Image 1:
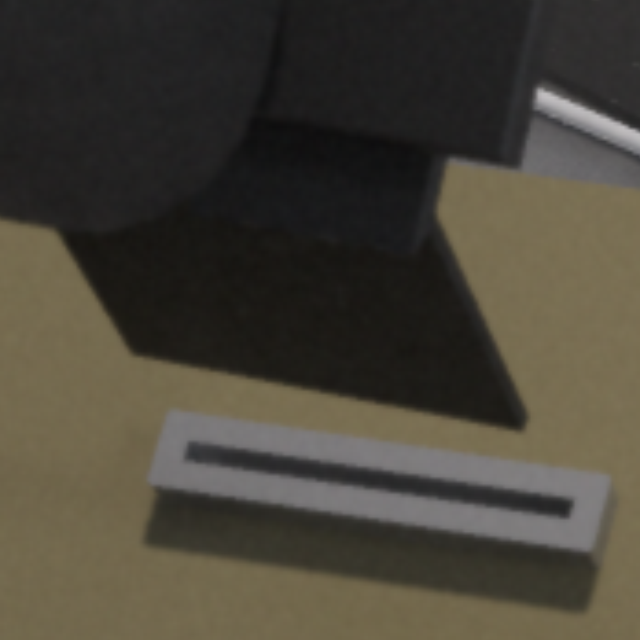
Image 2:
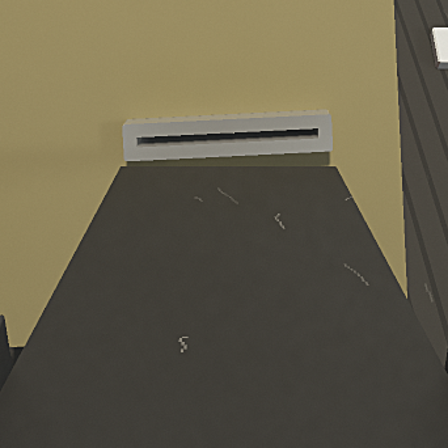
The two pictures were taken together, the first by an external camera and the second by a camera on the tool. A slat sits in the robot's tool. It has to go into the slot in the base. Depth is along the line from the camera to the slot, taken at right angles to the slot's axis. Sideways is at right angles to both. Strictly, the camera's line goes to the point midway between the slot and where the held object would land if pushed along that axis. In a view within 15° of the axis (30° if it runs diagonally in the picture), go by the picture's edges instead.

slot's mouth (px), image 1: (377, 479)
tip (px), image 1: (328, 385)
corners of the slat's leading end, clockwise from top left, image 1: (138, 339), (529, 416), (523, 433), (132, 355)
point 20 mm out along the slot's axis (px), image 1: (341, 412)
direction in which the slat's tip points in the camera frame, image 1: [0.14, 0.47, 0.87]
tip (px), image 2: (228, 170)
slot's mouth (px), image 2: (227, 137)
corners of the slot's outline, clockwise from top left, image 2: (136, 137), (318, 128), (318, 138), (137, 147)
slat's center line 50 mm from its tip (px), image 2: (228, 280)
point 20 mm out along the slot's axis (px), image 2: (227, 160)
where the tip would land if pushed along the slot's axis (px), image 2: (228, 137)
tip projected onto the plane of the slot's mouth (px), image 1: (378, 480)
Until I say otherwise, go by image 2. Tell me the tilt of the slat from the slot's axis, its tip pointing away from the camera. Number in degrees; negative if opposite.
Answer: 0
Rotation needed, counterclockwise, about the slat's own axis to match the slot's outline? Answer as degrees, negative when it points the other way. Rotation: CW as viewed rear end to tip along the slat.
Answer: 3
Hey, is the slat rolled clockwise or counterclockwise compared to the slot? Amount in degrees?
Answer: clockwise, 3 degrees
